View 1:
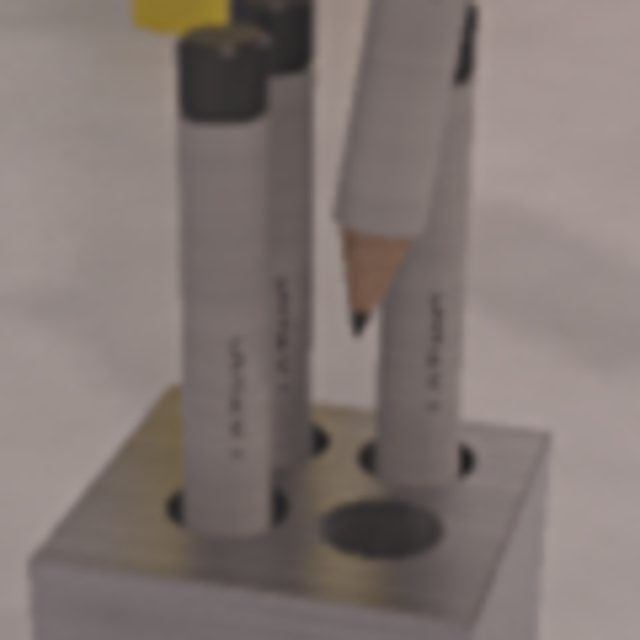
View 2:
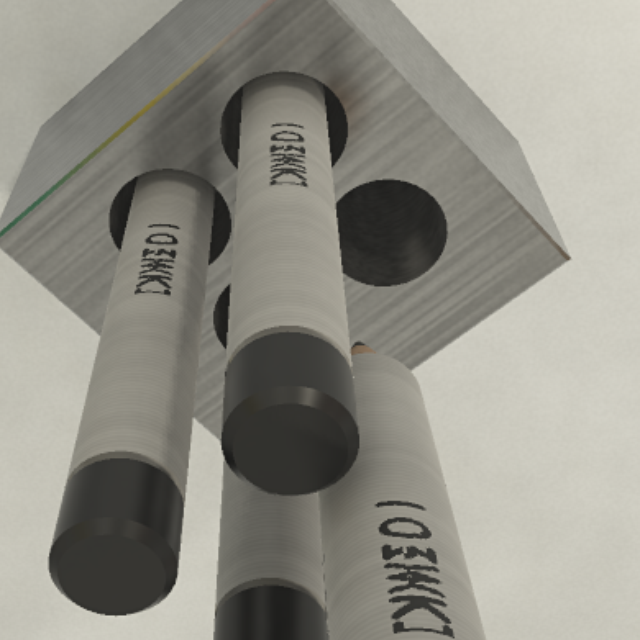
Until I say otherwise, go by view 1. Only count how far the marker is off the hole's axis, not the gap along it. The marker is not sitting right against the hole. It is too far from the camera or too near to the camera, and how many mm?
Too far from the camera, by 4.0 mm.
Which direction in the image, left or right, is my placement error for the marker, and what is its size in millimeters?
Left, 3.7 mm
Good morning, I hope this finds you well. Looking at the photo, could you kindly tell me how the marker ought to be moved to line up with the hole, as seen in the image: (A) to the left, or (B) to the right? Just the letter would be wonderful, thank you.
B
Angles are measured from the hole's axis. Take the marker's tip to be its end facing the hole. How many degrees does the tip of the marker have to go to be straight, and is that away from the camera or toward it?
6°, away from the camera
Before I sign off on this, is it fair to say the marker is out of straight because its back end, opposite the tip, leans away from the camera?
Yes
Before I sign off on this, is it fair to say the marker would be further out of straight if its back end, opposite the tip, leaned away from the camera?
Yes
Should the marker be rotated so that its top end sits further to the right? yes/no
no
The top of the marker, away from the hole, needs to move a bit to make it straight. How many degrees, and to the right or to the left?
9° to the left
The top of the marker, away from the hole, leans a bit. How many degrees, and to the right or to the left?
9° to the right
